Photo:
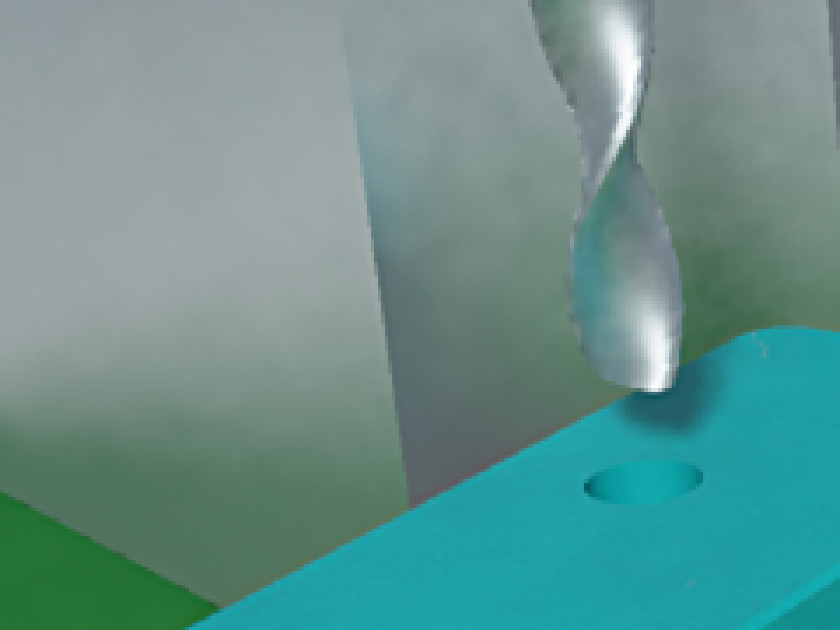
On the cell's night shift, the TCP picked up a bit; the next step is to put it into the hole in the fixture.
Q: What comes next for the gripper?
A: It's lined up and straight, so slide it straight in.
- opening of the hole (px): [644, 482]
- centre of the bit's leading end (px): [633, 376]
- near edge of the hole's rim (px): [646, 504]
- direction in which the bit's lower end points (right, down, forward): [0.06, 0.90, 0.44]
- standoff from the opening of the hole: 11.0 mm
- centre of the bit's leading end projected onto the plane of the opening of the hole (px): [644, 482]
